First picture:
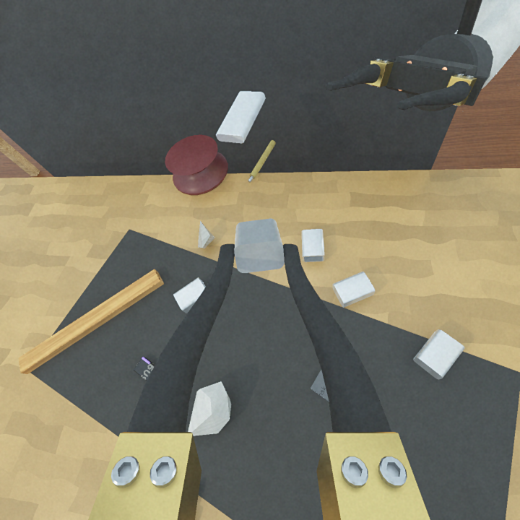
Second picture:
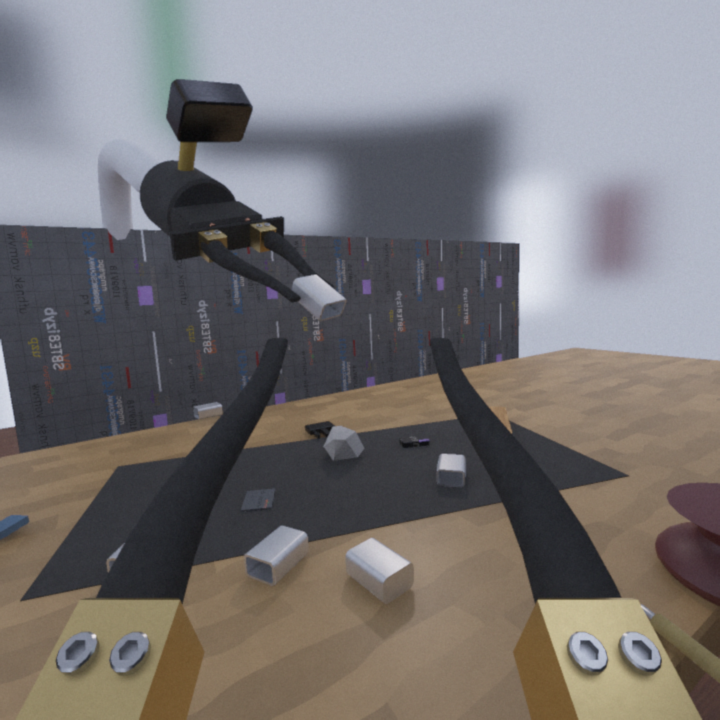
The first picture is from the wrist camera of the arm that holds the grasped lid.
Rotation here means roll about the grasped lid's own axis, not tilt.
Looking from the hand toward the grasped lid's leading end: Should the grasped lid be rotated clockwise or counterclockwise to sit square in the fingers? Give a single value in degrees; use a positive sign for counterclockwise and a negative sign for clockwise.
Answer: -6.6
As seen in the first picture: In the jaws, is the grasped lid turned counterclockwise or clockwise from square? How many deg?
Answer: 6.6° counterclockwise
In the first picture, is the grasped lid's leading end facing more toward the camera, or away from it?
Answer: Away
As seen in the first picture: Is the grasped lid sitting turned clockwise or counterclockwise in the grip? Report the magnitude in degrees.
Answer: 6.6° counterclockwise
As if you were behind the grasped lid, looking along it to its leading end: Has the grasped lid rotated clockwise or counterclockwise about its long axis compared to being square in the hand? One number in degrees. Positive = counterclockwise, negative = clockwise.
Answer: +6.6
